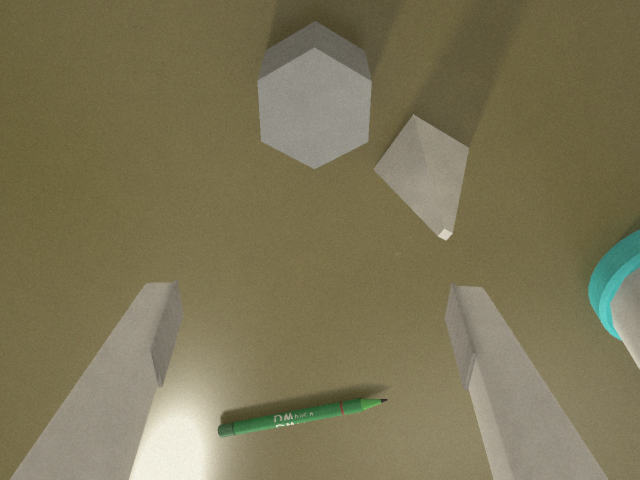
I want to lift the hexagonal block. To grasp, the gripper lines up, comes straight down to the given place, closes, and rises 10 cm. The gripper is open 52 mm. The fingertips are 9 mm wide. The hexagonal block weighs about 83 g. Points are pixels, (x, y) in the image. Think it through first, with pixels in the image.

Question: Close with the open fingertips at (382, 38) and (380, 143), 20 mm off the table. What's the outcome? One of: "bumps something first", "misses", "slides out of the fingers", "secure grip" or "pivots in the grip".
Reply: Way in: clear.
Between the pads: nothing. They close 2 mm to the side of it.
Answer: misses
